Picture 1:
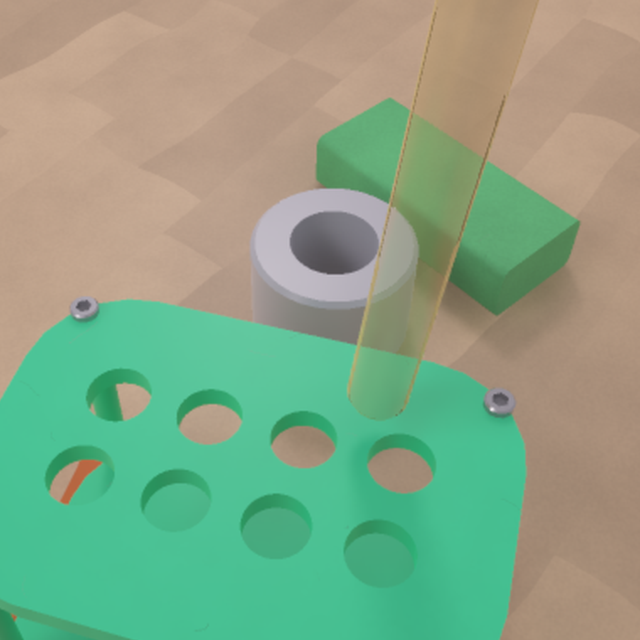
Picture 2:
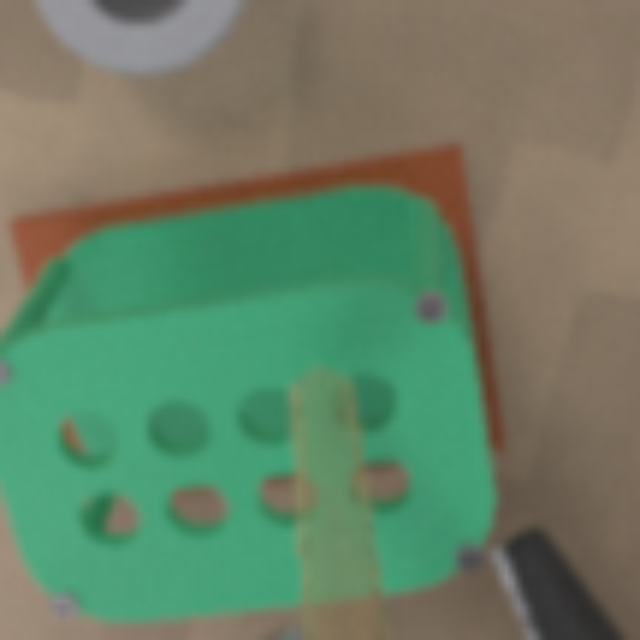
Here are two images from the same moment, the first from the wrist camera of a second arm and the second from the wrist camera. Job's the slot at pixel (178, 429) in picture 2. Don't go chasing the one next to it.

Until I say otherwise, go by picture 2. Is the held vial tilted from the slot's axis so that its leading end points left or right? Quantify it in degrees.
Left, 5°

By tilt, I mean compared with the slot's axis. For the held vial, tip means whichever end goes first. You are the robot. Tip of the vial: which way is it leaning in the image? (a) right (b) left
b

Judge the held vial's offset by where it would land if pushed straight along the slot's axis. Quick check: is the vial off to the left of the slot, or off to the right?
It's off to the right.

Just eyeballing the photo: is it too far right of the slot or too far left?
It's too far right.

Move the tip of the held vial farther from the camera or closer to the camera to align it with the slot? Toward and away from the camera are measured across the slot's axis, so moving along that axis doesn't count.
Farther

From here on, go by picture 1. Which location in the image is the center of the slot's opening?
(209, 416)

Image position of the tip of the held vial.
(377, 396)

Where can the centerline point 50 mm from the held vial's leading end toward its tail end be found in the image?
(445, 150)

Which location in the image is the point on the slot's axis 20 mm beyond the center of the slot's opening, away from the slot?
(201, 334)

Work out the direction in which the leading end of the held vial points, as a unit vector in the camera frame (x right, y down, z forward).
[-0.06, 0.61, 0.79]

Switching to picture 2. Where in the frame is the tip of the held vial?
(321, 393)

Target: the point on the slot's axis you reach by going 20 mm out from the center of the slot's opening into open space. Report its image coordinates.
(159, 491)

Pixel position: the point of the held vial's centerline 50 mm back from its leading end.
(341, 587)

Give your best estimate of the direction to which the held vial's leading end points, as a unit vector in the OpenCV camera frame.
[0.00, -0.32, 0.95]

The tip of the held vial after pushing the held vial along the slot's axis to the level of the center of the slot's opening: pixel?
(323, 373)

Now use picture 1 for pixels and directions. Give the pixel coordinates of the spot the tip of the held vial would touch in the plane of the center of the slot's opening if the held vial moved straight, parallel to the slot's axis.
(373, 421)

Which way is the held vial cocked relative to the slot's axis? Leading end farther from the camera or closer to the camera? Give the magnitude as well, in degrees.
Farther, 4°

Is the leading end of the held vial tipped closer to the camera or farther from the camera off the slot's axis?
Farther
